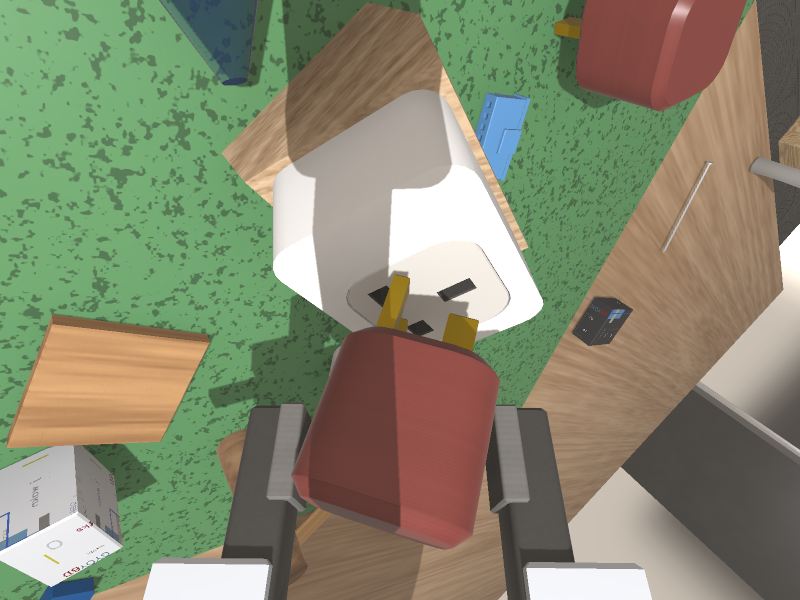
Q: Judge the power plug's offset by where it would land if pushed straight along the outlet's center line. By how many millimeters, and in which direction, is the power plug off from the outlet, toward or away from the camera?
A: 3.4 mm toward the camera

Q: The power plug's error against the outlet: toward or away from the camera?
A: Toward

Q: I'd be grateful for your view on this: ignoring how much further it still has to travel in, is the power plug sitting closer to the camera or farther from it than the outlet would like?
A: closer

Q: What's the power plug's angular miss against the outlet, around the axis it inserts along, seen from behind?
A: 29.1 degrees clockwise

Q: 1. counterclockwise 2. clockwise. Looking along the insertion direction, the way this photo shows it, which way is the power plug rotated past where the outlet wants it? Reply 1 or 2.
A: 2

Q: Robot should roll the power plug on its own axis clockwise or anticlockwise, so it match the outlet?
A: anticlockwise

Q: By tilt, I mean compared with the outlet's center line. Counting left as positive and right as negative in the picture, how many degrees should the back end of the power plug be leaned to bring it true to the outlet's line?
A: -26.1°

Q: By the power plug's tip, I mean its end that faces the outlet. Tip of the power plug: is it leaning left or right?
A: Right.

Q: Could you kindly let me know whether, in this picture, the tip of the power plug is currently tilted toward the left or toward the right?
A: The tip is tilted toward the right.
